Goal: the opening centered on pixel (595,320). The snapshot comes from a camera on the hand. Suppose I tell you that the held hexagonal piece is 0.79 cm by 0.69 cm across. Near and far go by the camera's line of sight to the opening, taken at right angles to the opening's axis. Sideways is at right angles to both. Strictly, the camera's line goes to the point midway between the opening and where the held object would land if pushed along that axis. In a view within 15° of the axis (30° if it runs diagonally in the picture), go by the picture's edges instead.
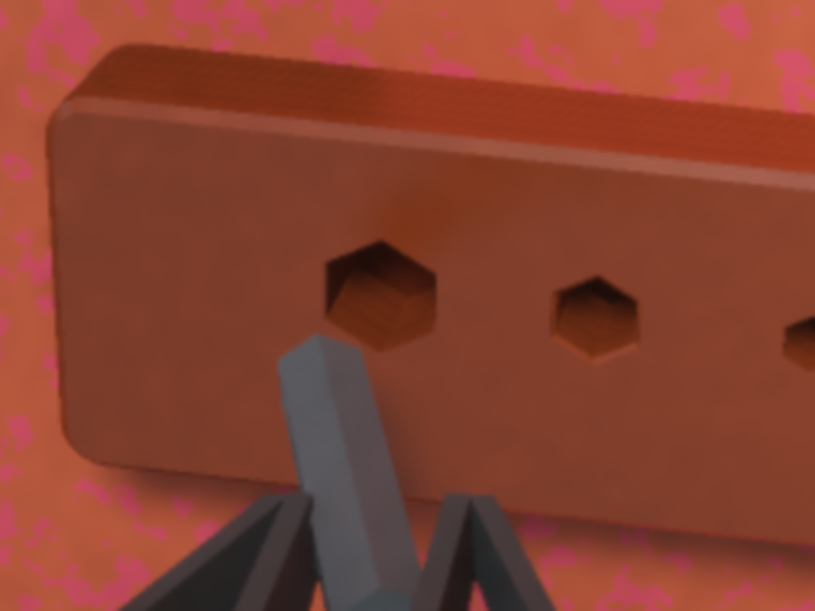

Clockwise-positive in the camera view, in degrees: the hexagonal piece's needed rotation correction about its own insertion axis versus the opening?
5°
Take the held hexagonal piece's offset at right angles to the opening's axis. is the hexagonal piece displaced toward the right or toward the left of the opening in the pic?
toward the left
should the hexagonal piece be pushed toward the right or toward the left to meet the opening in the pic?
toward the right
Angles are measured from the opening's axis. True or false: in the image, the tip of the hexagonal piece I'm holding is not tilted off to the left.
False
